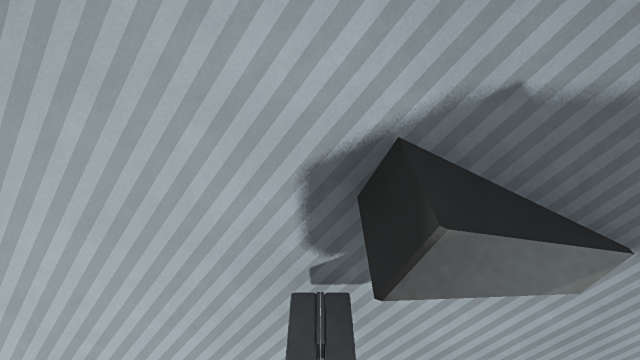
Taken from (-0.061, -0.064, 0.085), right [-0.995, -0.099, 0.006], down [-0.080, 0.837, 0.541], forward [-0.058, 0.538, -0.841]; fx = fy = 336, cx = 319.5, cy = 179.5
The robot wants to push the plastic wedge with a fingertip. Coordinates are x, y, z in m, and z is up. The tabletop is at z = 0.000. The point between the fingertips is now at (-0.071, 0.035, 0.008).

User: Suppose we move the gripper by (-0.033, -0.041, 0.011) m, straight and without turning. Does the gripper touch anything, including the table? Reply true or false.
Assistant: true
